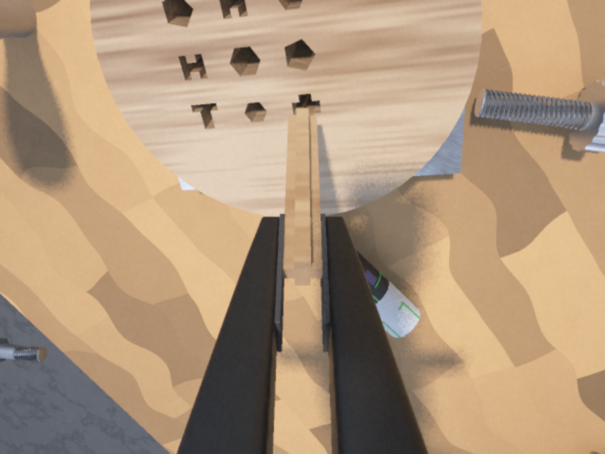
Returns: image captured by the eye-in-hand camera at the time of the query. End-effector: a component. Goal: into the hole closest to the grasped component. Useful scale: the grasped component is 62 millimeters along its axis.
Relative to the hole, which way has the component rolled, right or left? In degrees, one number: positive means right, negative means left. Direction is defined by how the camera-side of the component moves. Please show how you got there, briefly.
Across its leading end, its midline runs from [288, 120] to [316, 120]
Matched to the hole, that would run from [288, 122] to [316, 118]
So it's rolled about 9° right
=> 9
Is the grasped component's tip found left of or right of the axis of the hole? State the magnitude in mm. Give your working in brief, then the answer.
Leading end at [302, 120], hole at [306, 107]
Gap along the axis ≈ 10.8 mm
Pushed straight in, it lands at [306, 107]
Its miss has a component of 0.3 px left
Scale that way ≈ 2.92 px/mm
Offset = 0.3 / 2.92 = 0.1 mm
=> 0.1 mm left
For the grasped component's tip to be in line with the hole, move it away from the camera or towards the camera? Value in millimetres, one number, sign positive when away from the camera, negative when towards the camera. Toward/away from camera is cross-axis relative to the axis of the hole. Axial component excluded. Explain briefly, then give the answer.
Leading end at [302, 120], hole at [306, 107]
Gap along the axis ≈ 10.8 mm
Pushed straight in, it lands at [306, 107]
Its miss has a component of 0.1 px away from the camera
Scale that way ≈ 2.76 px/mm
Offset = 0.1 / 2.76 = 0.0 mm
=> 0.0
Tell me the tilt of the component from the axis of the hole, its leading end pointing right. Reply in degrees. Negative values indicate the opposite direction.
-9
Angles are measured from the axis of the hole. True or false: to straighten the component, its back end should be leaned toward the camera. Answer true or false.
true
